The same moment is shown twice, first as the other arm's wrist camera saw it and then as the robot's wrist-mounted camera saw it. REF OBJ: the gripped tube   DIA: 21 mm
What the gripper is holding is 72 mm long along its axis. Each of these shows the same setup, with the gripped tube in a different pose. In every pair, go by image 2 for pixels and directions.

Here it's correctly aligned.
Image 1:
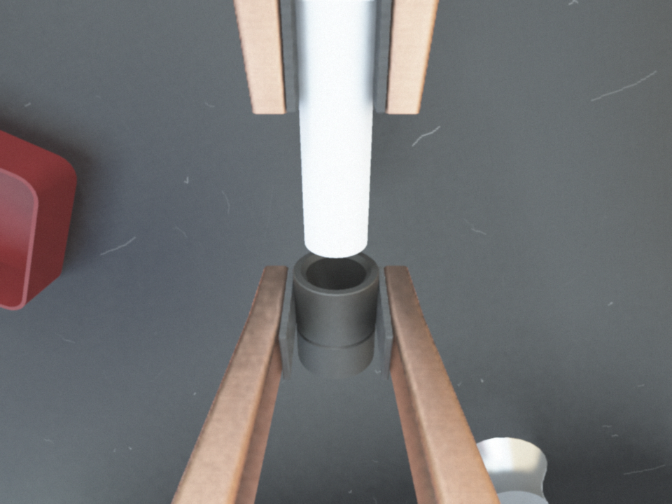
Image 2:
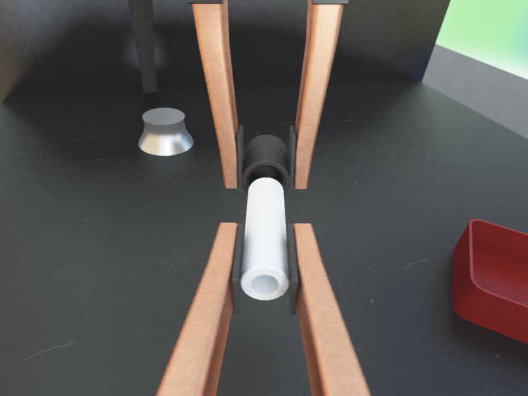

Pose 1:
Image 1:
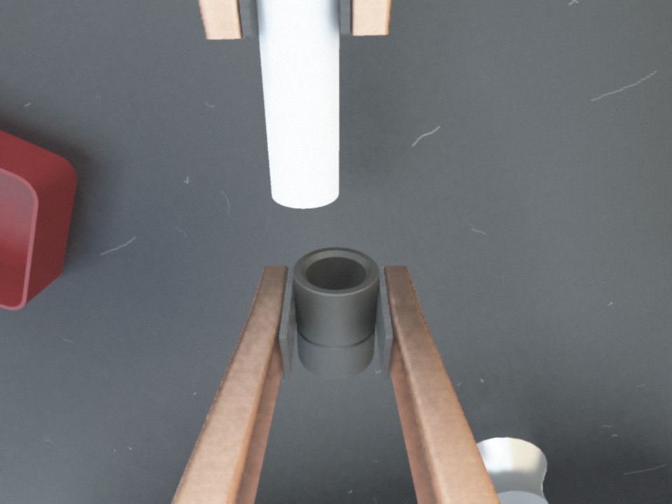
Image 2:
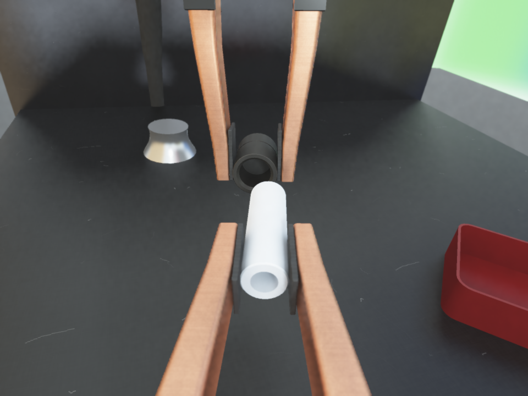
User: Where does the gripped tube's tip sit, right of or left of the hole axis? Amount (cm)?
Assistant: Right, 1.0 cm
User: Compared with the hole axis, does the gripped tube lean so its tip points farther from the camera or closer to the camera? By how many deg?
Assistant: 0°
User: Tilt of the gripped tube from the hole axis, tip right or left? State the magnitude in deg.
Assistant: 0°
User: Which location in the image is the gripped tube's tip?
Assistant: (268, 196)
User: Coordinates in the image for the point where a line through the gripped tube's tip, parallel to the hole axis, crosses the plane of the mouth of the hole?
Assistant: (269, 175)
